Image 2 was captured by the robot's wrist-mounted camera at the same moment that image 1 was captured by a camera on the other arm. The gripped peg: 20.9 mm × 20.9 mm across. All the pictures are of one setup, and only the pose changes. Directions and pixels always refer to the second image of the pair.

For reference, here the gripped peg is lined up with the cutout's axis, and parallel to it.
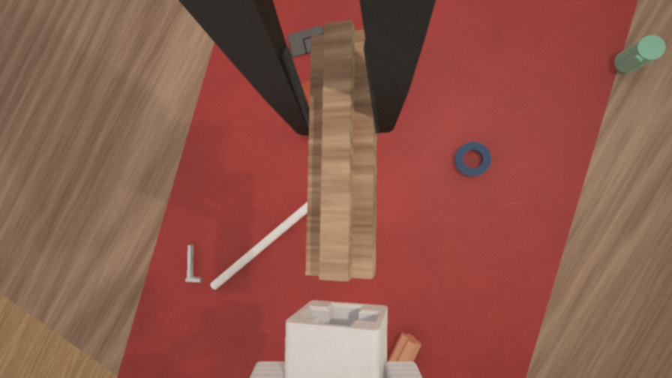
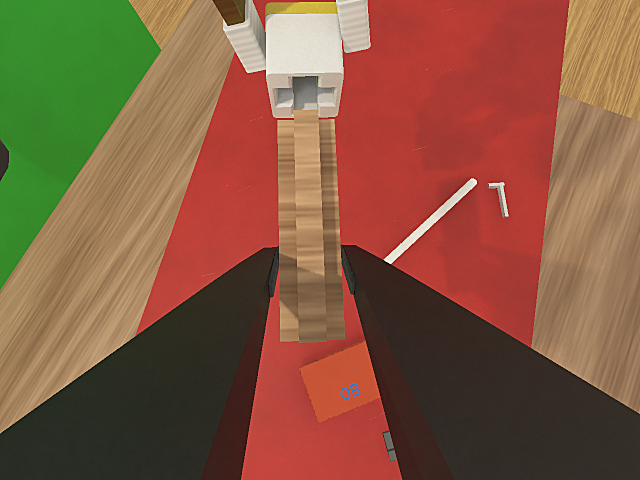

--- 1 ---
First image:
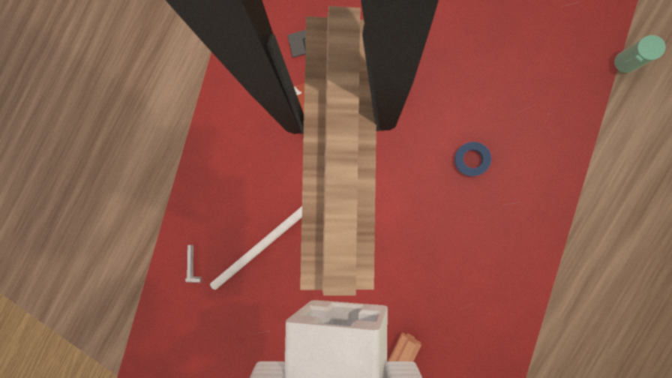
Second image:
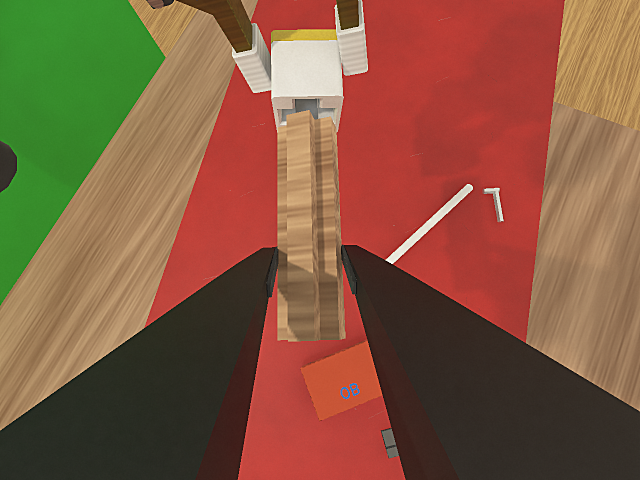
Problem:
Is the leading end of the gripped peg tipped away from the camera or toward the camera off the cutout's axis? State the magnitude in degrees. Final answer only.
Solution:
2° away
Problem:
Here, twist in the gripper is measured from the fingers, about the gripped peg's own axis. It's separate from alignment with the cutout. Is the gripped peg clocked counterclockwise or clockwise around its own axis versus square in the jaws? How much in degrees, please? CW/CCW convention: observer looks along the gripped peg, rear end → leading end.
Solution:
19° counterclockwise
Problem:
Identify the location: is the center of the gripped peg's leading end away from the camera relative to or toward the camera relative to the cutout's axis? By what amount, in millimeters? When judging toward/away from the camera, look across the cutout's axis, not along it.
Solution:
8.6 mm toward

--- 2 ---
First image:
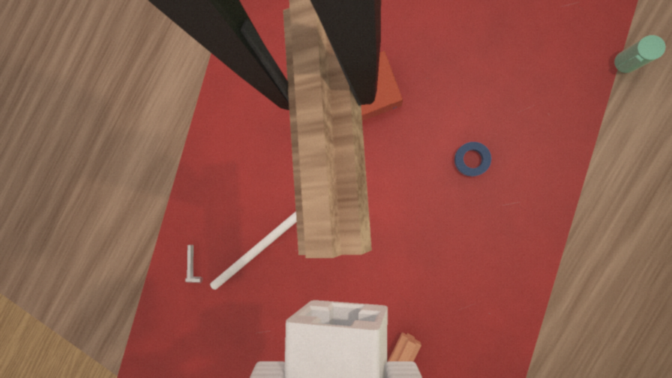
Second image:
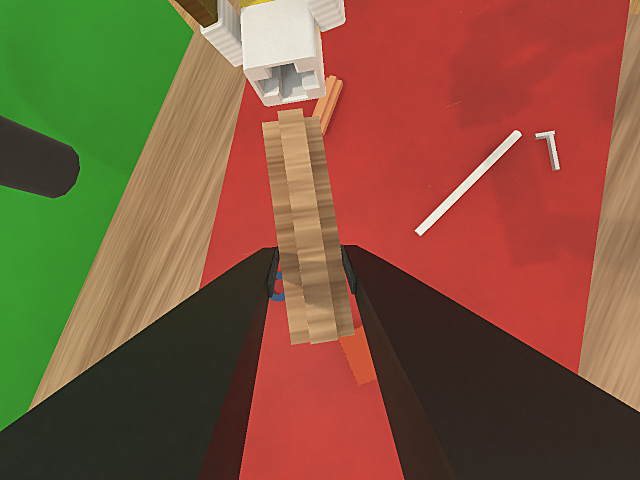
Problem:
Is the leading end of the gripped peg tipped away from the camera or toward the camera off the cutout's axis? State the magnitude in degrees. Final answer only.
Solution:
3° away
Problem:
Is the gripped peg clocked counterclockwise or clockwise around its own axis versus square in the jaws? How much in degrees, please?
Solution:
1° clockwise
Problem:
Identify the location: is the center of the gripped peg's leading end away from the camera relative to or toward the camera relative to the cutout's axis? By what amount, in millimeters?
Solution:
4.9 mm toward
